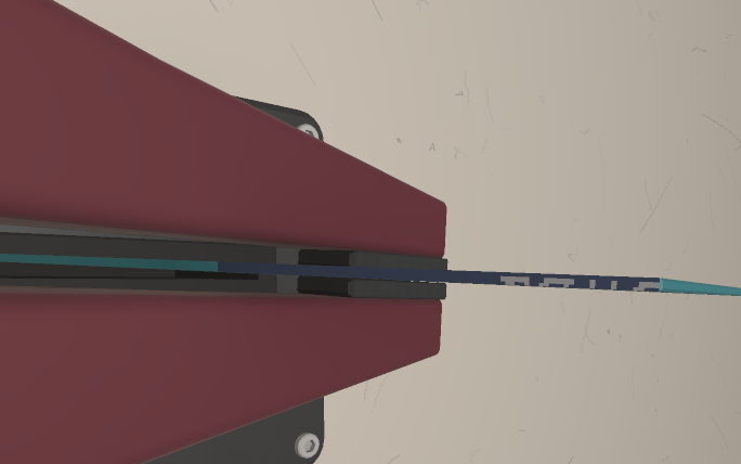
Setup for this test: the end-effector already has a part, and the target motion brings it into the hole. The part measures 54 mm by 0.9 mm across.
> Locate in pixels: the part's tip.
(153, 266)

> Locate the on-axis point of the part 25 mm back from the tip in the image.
(273, 271)

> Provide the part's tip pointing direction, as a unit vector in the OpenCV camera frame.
[-0.90, -0.06, 0.44]

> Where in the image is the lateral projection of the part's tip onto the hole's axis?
(107, 270)

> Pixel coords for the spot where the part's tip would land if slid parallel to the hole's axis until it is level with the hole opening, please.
(135, 265)

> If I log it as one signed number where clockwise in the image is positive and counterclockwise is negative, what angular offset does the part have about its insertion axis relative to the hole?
2°

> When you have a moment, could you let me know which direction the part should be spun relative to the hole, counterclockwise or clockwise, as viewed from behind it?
Counterclockwise

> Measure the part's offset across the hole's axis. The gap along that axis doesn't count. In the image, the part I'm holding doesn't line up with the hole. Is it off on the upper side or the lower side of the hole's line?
upper

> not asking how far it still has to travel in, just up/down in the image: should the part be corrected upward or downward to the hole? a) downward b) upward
a

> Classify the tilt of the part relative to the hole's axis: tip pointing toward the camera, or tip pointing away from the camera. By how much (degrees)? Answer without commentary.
14° toward

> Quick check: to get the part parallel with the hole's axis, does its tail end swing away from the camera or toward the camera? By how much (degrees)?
14° toward

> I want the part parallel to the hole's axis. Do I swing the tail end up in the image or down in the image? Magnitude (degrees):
1° up

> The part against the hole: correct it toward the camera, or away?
toward the camera
